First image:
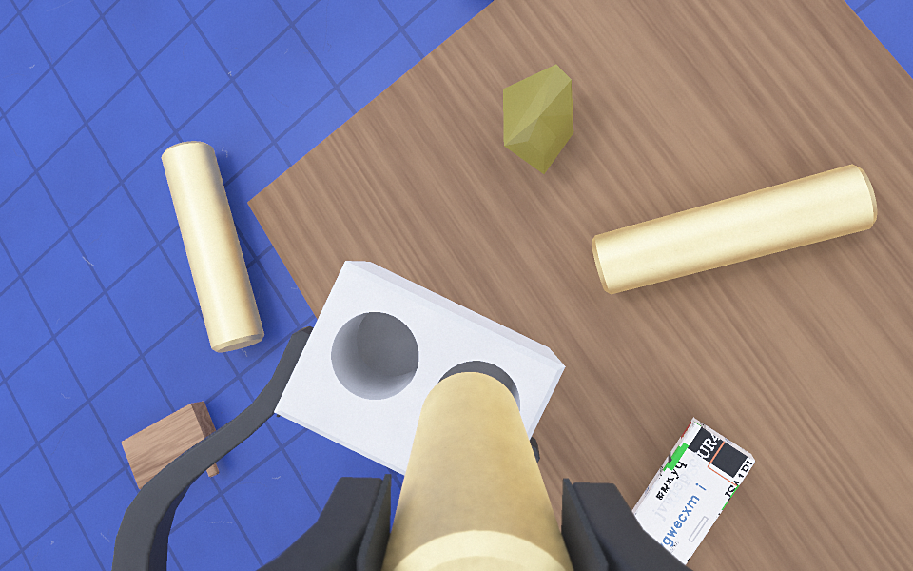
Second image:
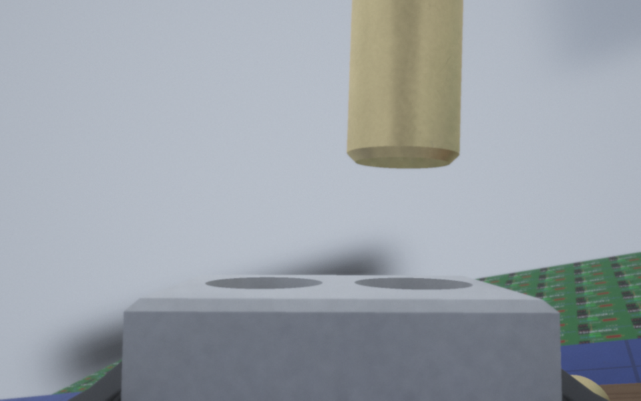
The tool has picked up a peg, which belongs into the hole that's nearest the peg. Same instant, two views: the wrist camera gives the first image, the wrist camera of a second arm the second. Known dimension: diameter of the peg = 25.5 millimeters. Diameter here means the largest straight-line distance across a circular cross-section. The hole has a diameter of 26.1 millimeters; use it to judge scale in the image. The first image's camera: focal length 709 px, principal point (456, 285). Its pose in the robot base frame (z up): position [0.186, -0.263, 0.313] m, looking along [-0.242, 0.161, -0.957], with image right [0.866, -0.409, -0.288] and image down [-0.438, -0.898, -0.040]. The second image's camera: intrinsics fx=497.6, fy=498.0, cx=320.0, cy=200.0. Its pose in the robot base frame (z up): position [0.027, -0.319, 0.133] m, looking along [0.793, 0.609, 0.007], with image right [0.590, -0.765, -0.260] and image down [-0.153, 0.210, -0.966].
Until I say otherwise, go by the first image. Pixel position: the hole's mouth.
(476, 404)

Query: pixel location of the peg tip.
(469, 419)

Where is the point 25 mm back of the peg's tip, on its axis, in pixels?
(471, 447)

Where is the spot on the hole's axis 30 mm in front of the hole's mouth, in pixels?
(476, 428)

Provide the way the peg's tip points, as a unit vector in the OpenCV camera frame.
[0.01, -0.06, 1.00]

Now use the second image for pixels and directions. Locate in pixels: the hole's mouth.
(412, 283)

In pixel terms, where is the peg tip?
(401, 163)

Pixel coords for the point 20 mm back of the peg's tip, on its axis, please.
(404, 76)

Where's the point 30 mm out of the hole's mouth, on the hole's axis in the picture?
(411, 150)

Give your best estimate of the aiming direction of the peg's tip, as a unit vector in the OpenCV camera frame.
[-0.04, 1.00, -0.04]

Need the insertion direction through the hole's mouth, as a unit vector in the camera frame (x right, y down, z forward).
[0.00, 1.00, -0.06]

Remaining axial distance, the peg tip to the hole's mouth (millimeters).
27 mm

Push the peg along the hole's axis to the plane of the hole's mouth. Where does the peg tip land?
(402, 282)

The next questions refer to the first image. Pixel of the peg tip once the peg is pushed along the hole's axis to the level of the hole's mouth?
(470, 399)

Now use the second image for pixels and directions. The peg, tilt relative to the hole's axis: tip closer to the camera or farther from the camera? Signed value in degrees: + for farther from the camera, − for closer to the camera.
0.7

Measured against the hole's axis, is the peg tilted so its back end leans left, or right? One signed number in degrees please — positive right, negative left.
2.0

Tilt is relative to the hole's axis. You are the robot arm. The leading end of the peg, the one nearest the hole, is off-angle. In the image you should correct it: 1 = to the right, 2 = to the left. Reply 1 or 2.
1

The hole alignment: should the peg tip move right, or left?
right
